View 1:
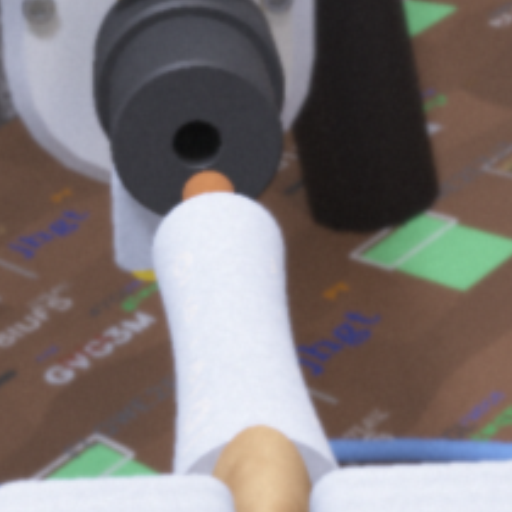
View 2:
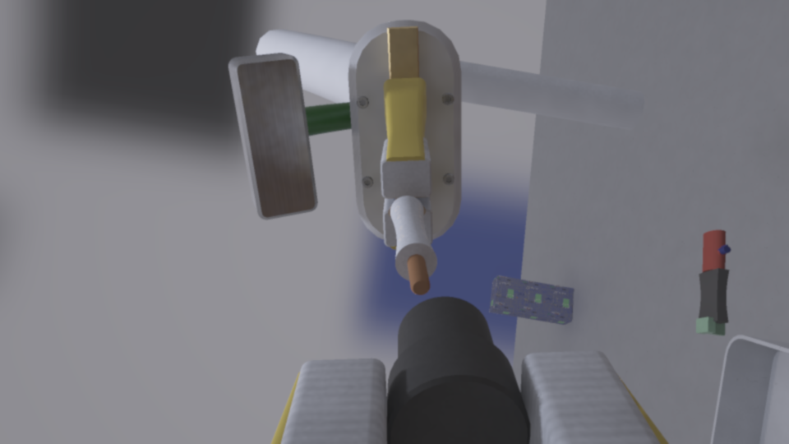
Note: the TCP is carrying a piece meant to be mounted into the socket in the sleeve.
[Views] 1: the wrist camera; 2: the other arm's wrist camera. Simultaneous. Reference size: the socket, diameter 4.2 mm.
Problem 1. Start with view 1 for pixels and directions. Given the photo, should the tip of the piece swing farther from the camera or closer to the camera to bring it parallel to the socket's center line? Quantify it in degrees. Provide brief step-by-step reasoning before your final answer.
Tip at (207, 192)
30 mm back along its center line: (237, 373)
If it were straight, that would be at (239, 391)
The difference has a component of 18.1 px closer to the camera
At about 15.12 px/mm, that's 18.1 / 15.12 = 1.2 mm
Its tail end leans asin(1.2 / 30) = 2° that way, so its tip points farther from the camera
Answer: Closer, 2 degrees
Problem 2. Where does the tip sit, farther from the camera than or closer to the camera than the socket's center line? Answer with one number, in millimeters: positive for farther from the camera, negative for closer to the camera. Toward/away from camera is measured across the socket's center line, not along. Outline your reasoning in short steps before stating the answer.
View 1: tip at (207, 192), socket at (197, 144)
View 2: tip at (420, 288), socket at (443, 336)
Let g be the gap along the axis, d the offset away from view 1's camera, and s the offset to the right in view 1
s ≈ 0.3 mm
In view 1 it looks 3.7 mm out along the axis: 0.37 g + 0.93 d = 3.7
In view 2 it looks 9.6 mm out along the axis: 0.53 g - 0.2 d - 0.83 s = 9.6
Solving: g = 17.5 mm, d = -3.0 mm
Answer: -3.0
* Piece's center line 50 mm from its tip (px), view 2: (406, 206)
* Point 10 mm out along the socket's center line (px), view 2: (439, 306)
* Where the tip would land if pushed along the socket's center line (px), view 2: (425, 336)
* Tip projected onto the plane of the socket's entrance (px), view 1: (195, 111)
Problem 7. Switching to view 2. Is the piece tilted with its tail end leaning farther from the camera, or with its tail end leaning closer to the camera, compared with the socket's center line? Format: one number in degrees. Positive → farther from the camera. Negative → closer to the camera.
0
